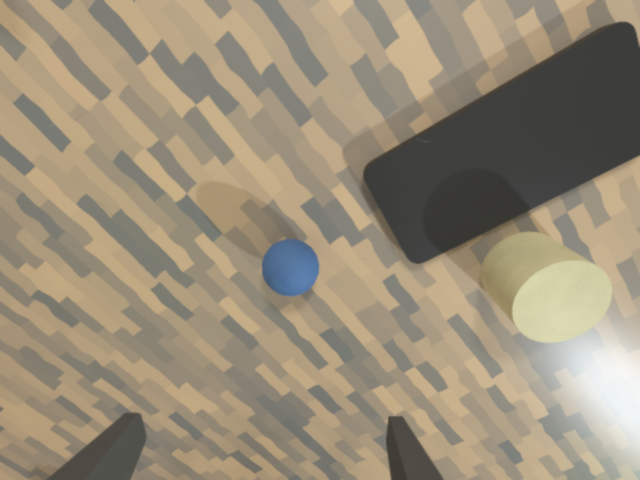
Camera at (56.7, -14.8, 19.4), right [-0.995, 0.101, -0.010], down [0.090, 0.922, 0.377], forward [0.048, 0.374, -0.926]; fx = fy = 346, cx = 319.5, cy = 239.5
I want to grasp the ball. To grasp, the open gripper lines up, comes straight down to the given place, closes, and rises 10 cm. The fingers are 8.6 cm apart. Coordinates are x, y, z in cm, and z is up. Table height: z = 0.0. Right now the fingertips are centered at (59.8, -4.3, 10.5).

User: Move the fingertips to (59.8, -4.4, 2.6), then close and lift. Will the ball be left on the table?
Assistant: Yes
